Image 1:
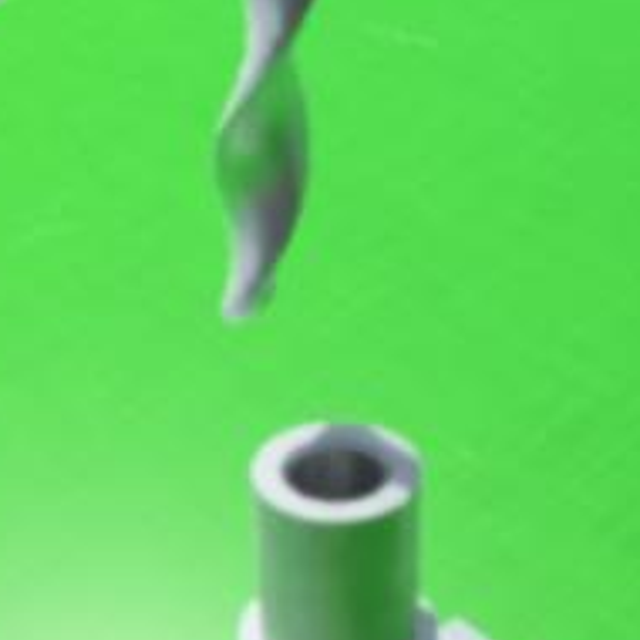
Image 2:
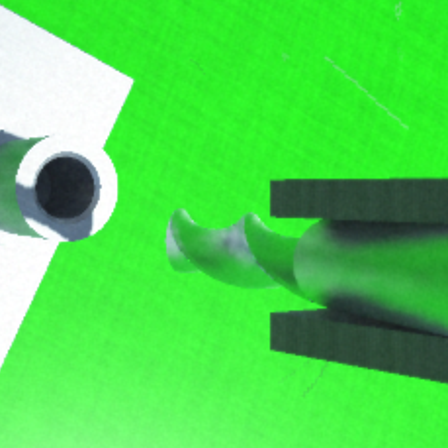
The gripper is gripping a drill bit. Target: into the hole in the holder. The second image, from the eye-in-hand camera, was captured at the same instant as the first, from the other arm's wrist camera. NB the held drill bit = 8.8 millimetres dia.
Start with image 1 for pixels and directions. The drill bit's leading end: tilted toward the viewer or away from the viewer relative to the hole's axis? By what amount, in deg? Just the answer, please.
away, 3 degrees
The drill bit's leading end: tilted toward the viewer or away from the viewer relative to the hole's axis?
away
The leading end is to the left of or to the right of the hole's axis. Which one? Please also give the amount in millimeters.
left, 7.5 mm
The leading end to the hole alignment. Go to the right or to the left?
right
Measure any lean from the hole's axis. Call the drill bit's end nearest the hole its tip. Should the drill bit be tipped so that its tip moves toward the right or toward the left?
Its tip should move toward the right.
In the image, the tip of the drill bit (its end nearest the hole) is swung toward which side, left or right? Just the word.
left
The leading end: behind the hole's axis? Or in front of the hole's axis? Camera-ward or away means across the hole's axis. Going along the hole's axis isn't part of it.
behind
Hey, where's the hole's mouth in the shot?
(337, 469)
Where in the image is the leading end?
(250, 298)
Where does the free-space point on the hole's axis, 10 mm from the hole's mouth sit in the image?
(335, 377)
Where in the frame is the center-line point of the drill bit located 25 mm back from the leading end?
(270, 46)
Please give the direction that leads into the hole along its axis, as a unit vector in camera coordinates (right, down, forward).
[-0.03, 0.80, 0.60]
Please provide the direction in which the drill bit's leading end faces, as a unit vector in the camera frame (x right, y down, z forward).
[-0.14, 0.76, 0.63]
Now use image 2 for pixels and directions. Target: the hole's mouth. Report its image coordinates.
(67, 187)
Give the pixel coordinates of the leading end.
(179, 240)
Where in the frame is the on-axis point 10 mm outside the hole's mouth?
(94, 188)
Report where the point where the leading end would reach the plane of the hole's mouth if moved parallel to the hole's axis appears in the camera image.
(141, 236)
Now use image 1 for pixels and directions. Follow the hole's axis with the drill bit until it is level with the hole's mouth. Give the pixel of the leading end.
(255, 403)
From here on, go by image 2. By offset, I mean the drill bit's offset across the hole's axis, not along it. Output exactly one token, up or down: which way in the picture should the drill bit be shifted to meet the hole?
up
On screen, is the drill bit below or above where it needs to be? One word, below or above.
below
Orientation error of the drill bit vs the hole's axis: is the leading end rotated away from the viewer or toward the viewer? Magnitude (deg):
away, 7 degrees
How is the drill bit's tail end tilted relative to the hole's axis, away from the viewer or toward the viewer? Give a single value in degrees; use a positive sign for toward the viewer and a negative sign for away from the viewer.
7
